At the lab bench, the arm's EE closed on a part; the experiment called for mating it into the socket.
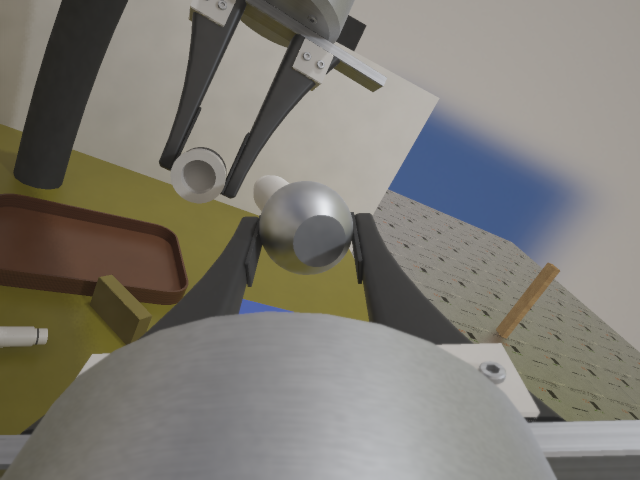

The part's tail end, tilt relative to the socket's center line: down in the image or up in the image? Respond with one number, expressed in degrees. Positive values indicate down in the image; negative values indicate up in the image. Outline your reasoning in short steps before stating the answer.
Leading end at x=267, y=190
50 mm back along its center line: x=294, y=216
If it were straight, that would be at x=277, y=212
The difference has a component of 5.5 px down in the image
At about 2.83 px/mm, that's 5.5 / 2.83 = 1.9 mm
Its tail end leans asin(1.9 / 50) = 2° that way, so its leading end points up in the image
So: 2
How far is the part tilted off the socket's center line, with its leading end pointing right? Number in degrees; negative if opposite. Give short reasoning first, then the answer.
Leading end at x=267, y=190
50 mm back along its center line: x=294, y=216
If it were straight, that would be at x=277, y=212
The difference has a component of 17.3 px right
At about 2.88 px/mm, that's 17.3 / 2.88 = 6.0 mm
Its tail end leans asin(6.0 / 50) = 7° that way, so its leading end points left
So: -7
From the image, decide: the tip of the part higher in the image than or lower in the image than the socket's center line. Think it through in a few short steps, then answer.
Leading end at x=267, y=190, socket at x=198, y=177
Gap along the axis ≈ 10.9 mm
Pushed straight in, it lands at x=266, y=186
Its miss has a component of 11.1 px down in the image
Scale that way ≈ 2.14 px/mm
Offset = 11.1 / 2.14 = 5.2 mm
So: lower
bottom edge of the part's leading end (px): x=268, y=204
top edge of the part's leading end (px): x=267, y=175
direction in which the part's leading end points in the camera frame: [-0.29, -0.29, 0.91]
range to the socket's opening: 21.4 cm
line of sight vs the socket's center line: 9 degrees
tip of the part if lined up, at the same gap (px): x=196, y=180
